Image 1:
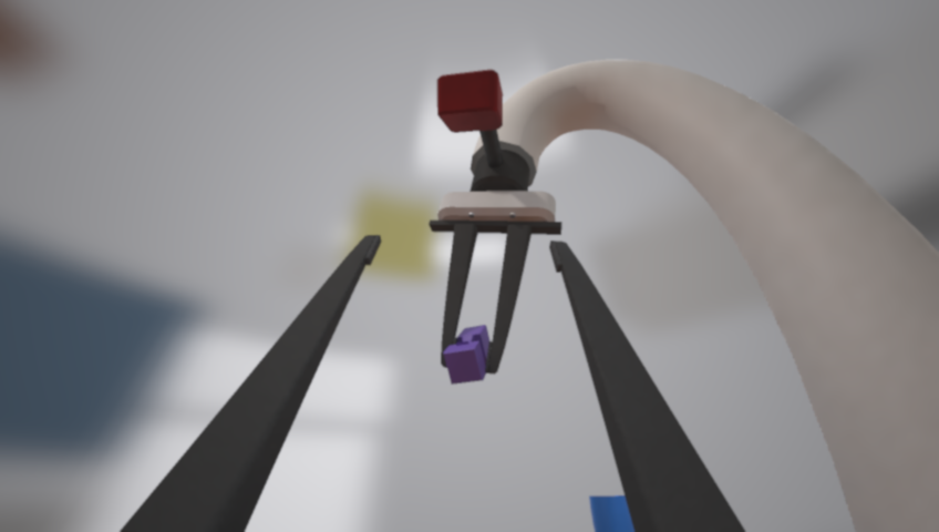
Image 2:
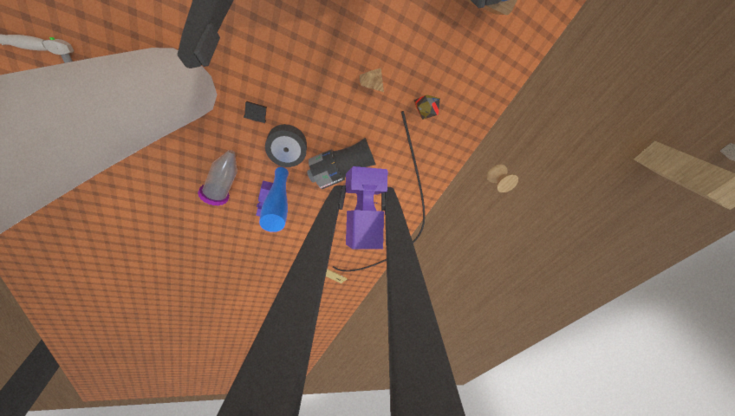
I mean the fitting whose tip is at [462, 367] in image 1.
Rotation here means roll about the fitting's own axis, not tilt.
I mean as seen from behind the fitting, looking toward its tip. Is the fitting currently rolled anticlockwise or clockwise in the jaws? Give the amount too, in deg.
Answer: 15 degrees clockwise
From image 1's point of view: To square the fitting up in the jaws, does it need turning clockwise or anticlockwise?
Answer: clockwise
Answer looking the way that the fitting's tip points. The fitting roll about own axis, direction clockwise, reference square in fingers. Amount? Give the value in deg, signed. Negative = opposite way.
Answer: 15
